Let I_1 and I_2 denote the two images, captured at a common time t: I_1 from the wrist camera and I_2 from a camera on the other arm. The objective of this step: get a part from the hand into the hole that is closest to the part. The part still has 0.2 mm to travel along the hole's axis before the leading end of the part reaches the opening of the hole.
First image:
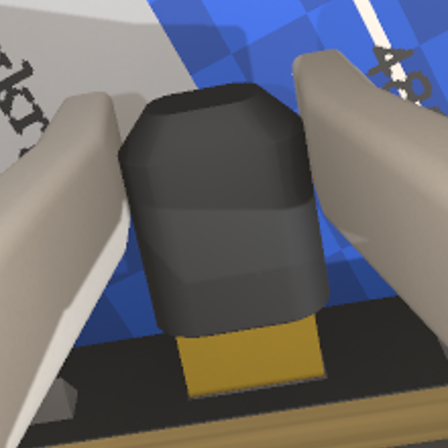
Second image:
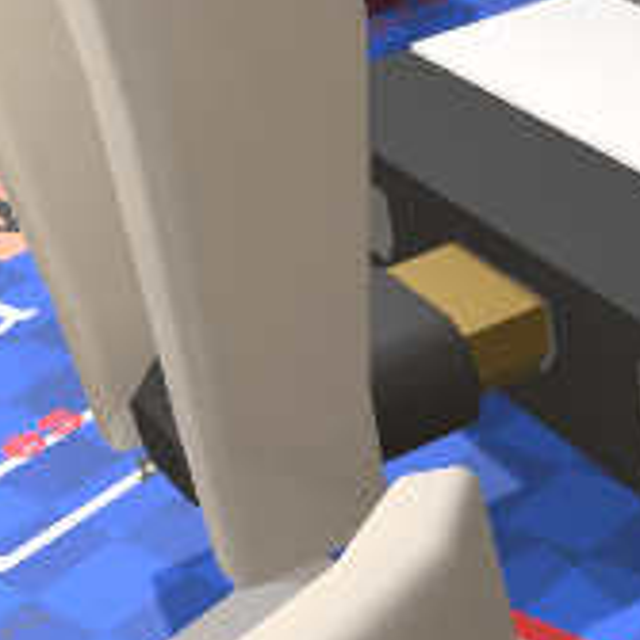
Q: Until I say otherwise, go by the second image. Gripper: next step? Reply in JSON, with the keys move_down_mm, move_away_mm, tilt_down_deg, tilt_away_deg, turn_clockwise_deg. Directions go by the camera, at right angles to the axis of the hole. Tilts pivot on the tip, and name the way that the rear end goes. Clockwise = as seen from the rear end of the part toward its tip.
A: {"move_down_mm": 0.2, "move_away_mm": 0.2, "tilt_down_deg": 0, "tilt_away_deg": 0, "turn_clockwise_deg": 0}
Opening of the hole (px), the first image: [254, 367]
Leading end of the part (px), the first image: [254, 367]
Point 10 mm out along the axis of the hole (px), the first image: [244, 314]
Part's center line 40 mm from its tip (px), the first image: [209, 136]
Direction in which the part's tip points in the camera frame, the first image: [0.19, 0.92, 0.35]
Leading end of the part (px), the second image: [504, 309]
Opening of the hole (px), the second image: [505, 310]
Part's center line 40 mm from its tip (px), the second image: [210, 432]
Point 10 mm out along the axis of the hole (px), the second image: [436, 338]
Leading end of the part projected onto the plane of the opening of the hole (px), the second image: [505, 308]
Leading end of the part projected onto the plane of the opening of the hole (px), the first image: [254, 368]
